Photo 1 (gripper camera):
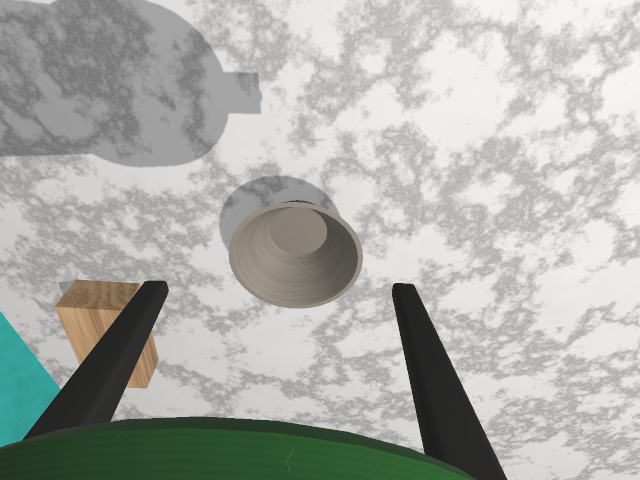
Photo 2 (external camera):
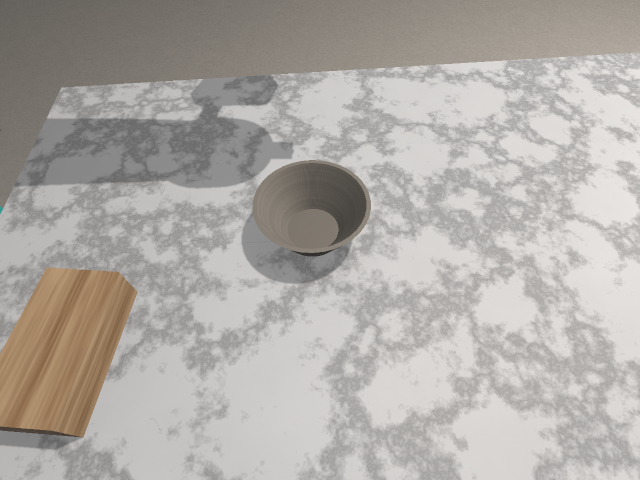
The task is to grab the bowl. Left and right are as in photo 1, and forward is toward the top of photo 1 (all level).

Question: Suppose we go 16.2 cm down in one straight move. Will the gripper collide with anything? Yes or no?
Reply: No
